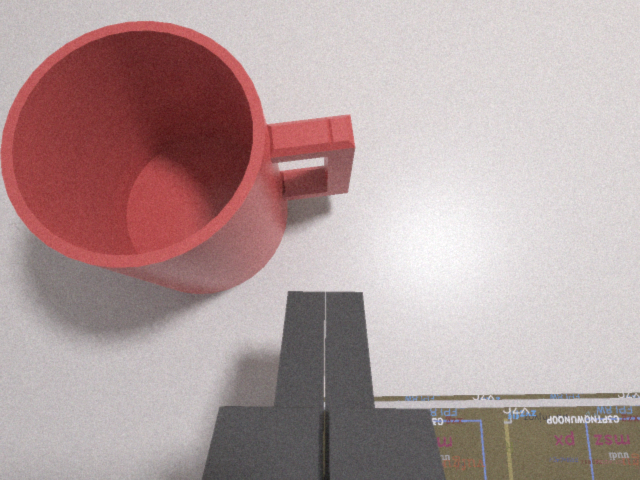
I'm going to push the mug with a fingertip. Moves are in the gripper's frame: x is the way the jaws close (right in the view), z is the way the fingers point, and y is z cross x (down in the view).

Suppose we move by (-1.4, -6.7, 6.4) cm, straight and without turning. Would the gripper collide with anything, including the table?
Yes

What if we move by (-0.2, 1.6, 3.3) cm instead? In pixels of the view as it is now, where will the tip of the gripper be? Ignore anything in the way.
(320, 282)
